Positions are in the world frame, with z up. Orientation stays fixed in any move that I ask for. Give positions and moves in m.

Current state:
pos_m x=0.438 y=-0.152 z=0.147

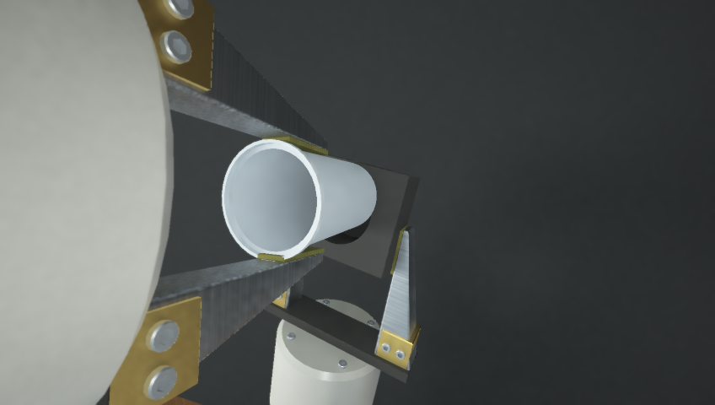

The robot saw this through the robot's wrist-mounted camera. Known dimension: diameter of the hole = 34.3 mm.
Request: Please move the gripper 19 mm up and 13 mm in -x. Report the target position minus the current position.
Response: x=-0.013 y=0.000 z=0.019
